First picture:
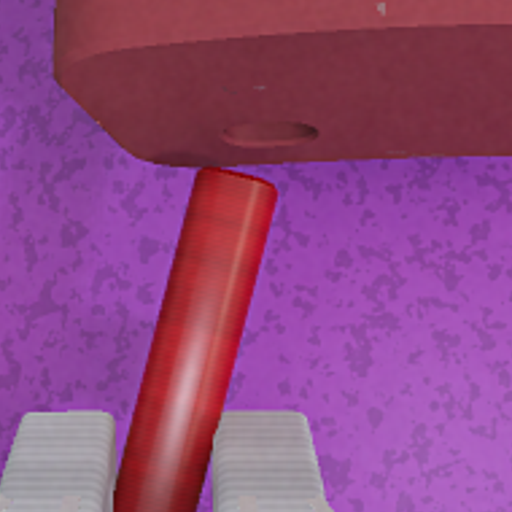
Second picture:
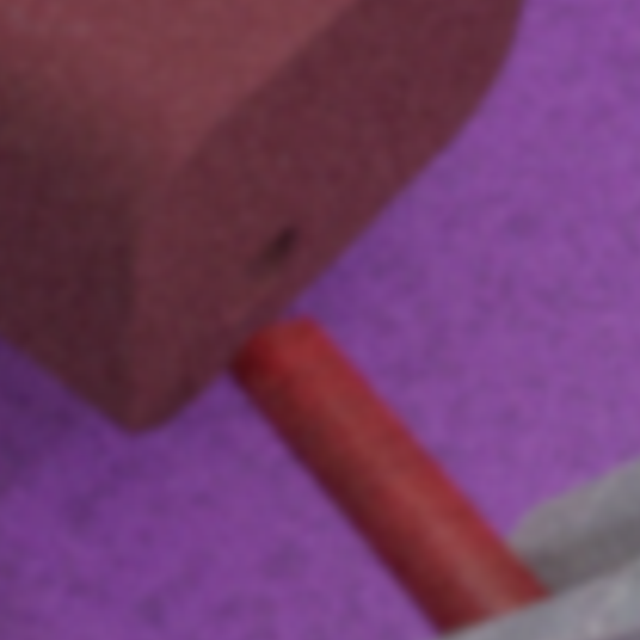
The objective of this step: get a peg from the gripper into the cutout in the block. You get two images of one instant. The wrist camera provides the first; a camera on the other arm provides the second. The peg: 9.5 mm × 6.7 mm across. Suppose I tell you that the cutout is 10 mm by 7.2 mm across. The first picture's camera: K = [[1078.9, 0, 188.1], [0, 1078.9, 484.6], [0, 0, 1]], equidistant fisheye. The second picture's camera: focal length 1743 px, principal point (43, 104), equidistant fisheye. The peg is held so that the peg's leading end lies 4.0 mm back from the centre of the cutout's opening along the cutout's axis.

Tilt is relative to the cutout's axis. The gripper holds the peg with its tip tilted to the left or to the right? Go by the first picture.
The tip is tilted to the right.
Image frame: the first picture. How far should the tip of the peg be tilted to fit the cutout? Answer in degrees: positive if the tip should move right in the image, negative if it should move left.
-15°
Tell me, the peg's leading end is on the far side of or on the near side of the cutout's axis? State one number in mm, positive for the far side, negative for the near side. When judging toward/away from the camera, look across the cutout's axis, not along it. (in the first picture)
2.9
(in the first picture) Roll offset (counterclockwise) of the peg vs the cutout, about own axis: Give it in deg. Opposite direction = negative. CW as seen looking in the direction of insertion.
-14
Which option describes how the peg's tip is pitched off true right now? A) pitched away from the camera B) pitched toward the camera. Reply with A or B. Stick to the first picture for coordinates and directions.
B
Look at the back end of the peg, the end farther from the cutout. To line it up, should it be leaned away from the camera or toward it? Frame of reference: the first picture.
Toward it
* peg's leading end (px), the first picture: (238, 177)
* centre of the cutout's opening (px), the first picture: (269, 134)
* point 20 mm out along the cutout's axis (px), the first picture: (272, 313)
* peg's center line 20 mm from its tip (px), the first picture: (193, 350)
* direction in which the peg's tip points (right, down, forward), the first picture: [0.25, -0.96, -0.08]
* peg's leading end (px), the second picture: (267, 342)
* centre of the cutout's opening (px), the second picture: (261, 274)
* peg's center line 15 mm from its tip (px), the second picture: (374, 471)
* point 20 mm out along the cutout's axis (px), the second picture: (449, 403)
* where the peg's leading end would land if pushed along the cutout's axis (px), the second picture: (230, 317)
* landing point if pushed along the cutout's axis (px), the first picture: (238, 143)
